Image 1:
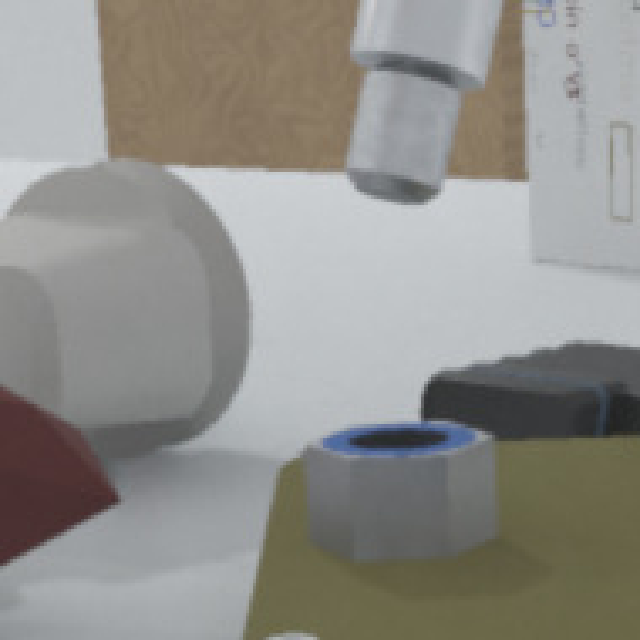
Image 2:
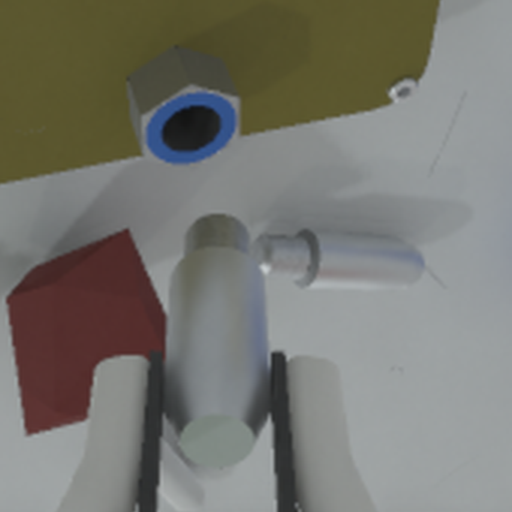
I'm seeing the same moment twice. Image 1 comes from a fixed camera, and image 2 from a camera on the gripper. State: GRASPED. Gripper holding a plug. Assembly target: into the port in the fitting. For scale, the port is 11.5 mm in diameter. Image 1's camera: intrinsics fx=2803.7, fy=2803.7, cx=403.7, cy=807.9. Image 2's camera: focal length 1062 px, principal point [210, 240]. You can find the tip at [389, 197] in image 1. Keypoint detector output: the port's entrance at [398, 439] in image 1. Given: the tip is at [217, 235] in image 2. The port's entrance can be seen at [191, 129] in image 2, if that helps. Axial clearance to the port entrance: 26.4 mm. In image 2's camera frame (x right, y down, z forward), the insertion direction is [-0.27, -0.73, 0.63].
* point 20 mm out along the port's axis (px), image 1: [391, 259]
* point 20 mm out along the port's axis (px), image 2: [221, 205]
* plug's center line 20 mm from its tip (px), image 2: [217, 309]
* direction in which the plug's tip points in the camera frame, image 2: [0.01, -0.57, 0.82]
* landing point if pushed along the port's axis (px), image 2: [178, 131]
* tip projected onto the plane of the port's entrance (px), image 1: [399, 435]

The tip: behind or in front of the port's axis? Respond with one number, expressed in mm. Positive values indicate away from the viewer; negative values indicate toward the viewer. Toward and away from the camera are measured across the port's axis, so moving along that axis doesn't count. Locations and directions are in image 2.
-0.7

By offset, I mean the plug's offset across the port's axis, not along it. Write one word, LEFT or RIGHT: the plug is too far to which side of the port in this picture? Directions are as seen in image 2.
LEFT

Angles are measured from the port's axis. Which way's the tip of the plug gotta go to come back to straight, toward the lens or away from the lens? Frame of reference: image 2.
Toward

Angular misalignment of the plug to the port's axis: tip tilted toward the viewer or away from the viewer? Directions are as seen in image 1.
toward

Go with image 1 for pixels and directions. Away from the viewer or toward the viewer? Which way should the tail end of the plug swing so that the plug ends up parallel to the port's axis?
toward
